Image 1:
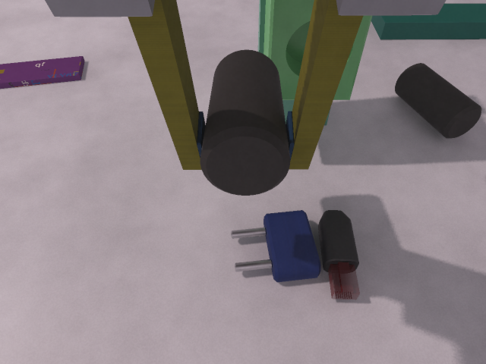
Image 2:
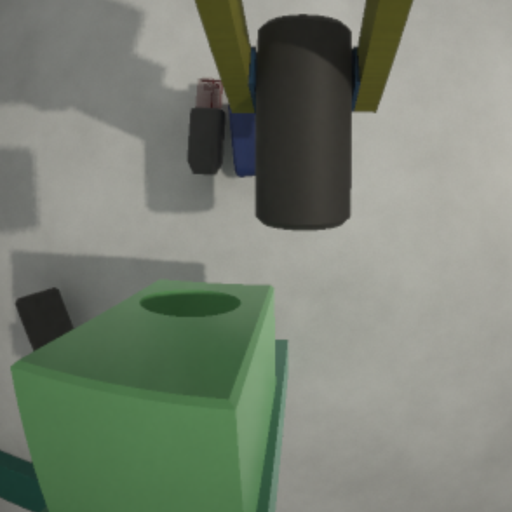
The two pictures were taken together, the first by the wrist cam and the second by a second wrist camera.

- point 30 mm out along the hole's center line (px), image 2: (188, 204)
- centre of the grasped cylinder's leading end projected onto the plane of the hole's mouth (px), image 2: (302, 307)
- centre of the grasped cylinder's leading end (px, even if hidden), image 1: (246, 80)
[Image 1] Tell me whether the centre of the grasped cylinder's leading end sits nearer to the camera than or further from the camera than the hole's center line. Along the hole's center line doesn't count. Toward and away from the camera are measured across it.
nearer
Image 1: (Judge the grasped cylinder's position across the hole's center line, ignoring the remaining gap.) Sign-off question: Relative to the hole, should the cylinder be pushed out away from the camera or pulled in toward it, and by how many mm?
Out away from the camera, 8 mm
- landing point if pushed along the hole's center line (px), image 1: (246, 48)
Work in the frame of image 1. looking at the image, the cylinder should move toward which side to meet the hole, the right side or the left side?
the right side
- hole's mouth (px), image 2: (190, 301)
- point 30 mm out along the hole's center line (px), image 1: (329, 88)
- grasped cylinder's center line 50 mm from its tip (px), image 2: (304, 48)
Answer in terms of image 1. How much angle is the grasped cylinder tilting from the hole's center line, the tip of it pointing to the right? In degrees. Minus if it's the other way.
-1
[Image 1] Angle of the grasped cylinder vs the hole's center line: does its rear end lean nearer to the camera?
yes
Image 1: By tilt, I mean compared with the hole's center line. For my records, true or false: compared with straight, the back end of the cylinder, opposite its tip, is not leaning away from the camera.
True
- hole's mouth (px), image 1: (319, 51)
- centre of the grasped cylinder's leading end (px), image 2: (302, 222)
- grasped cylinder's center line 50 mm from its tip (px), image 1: (245, 154)
